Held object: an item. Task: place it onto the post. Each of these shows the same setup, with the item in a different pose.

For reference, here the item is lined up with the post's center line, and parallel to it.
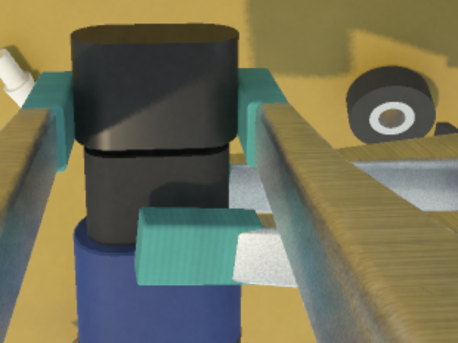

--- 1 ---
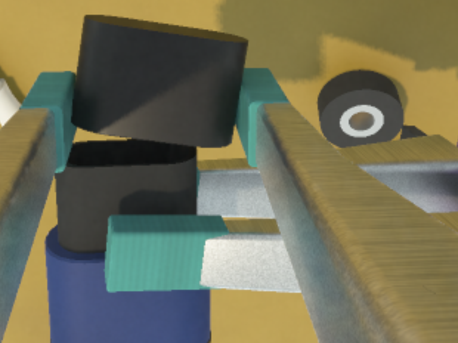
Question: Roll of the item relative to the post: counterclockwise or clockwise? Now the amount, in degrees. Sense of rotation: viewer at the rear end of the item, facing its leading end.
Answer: clockwise, 2°
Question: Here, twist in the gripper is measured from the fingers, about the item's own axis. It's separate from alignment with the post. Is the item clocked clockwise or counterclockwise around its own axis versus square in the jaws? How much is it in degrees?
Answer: counterclockwise, 1°

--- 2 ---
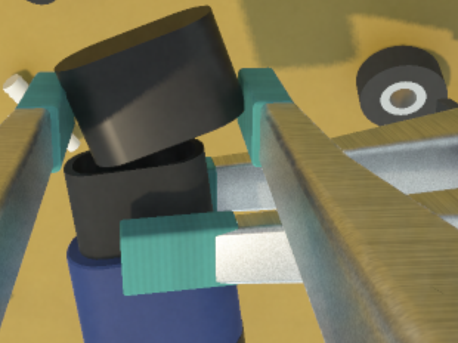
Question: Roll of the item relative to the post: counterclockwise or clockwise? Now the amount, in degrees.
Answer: counterclockwise, 2°
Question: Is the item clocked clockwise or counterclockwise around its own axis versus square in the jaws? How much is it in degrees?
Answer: 0°

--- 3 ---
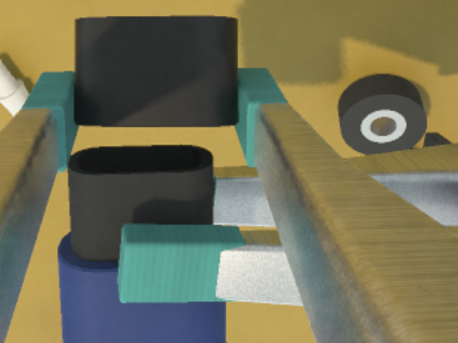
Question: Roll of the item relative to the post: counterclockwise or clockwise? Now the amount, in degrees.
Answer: clockwise, 10°
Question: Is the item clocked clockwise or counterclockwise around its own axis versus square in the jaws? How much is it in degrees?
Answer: clockwise, 10°

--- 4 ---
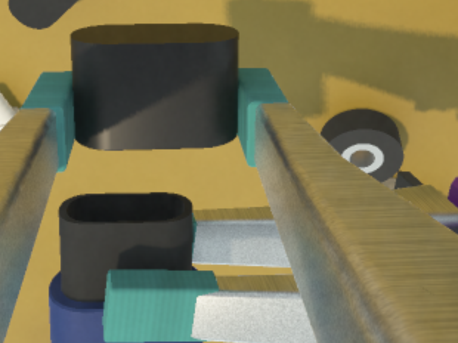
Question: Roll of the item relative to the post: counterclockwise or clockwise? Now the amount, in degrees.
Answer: 0°
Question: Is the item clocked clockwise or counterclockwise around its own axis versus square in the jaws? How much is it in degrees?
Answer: 0°
